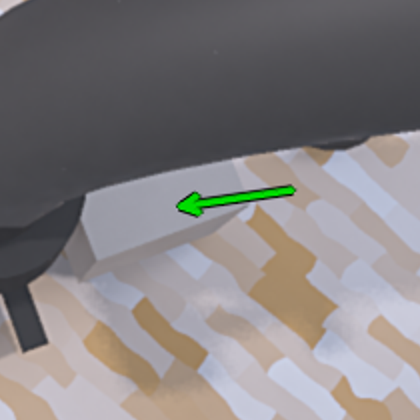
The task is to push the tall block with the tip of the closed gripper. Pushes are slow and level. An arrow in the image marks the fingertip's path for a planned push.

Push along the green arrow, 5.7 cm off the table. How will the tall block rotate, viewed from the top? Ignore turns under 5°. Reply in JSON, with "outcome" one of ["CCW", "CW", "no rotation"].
{"outcome": "no rotation"}
